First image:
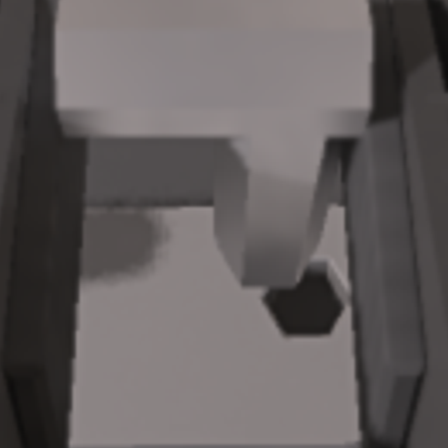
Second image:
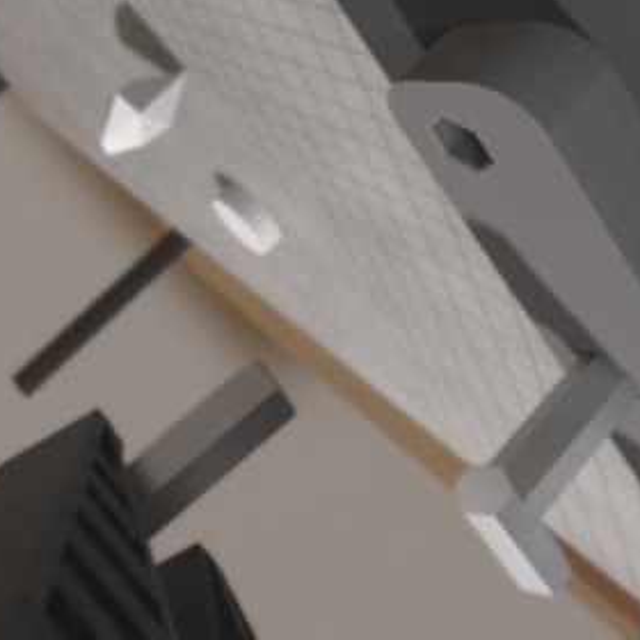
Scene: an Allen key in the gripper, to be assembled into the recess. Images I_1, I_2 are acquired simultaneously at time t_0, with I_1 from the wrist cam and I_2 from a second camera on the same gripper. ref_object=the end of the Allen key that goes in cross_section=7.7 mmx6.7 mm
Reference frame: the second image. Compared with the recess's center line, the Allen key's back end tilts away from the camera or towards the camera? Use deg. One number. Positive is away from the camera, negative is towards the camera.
1

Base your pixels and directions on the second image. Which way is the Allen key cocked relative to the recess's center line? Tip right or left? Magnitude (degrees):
5° right

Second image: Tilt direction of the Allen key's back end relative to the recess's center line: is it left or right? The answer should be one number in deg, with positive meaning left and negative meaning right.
5

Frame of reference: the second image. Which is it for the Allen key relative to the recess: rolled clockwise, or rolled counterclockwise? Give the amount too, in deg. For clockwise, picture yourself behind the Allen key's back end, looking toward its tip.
1° counterclockwise
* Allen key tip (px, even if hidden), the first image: (267, 244)
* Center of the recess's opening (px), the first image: (307, 296)
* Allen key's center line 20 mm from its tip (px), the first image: (278, 149)
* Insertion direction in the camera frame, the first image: [0.05, 0.28, 0.96]
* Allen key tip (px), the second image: (276, 383)
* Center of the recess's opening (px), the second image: (458, 144)
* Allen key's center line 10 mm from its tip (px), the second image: (204, 444)
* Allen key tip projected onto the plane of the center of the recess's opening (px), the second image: (488, 165)
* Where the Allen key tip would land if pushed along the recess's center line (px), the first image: (277, 325)

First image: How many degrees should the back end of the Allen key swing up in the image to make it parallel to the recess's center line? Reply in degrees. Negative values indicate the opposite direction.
-4

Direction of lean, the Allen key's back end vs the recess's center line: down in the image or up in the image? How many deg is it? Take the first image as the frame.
4° up

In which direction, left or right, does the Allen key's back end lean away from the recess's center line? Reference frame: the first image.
Right

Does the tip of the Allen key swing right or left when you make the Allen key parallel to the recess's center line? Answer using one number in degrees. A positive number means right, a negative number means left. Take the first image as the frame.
4
